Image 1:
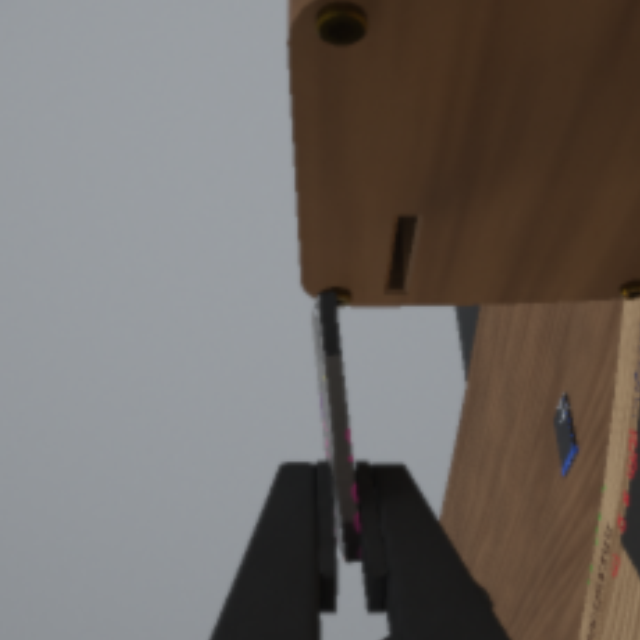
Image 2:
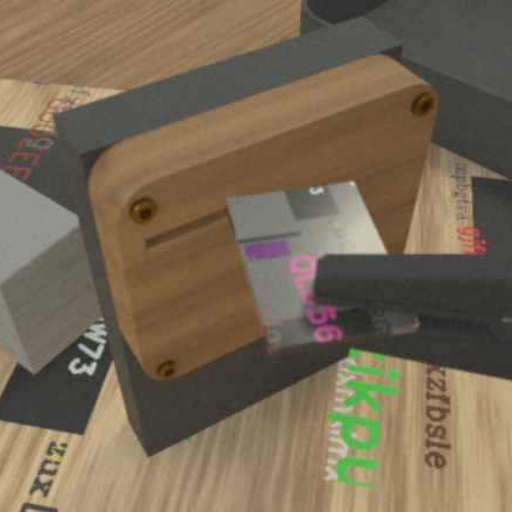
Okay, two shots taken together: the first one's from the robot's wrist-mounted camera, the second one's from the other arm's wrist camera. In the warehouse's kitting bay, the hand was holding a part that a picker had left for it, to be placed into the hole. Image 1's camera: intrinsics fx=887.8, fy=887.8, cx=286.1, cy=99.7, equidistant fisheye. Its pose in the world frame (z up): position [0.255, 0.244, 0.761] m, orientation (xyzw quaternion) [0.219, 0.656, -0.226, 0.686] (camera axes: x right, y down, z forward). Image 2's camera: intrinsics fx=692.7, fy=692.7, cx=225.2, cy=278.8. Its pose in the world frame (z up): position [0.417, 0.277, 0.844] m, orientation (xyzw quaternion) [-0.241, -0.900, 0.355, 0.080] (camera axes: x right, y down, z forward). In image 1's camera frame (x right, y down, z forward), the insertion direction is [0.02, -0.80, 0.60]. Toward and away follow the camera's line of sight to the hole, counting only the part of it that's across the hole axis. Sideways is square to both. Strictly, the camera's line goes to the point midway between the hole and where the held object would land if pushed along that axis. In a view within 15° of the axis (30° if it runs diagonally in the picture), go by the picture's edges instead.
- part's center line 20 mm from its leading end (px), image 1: (337,456)
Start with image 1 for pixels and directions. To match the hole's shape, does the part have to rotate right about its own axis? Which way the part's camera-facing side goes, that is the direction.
no
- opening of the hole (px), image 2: (204,223)
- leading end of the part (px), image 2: (289,193)
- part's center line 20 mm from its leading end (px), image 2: (322,279)
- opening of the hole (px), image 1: (401,258)
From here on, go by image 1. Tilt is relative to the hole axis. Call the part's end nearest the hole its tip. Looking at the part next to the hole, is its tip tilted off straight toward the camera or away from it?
Its tip is tilted off toward the camera.
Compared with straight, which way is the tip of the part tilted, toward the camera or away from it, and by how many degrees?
Toward the camera, 17.1°
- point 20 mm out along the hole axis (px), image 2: (256,288)
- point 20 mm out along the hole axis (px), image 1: (406,387)
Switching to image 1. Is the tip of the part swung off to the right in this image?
No.
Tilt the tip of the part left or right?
Right
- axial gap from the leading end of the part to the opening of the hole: 12.2 mm
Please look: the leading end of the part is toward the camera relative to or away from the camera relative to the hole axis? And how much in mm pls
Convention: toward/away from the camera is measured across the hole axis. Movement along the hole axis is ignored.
12.0 mm toward
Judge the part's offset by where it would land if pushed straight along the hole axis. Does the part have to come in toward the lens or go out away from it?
out
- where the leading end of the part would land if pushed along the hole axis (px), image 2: (254,157)
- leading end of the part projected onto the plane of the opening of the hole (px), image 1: (322,221)
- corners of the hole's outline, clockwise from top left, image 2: (147,241), (257,197), (257,207), (149,251)
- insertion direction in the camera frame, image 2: [-0.49, -0.63, 0.60]
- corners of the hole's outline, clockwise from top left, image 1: (398,218), (418,218), (404,292), (387,292)
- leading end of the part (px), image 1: (322,303)
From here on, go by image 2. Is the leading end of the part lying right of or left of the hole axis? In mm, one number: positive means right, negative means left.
15.8
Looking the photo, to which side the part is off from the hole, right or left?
Right
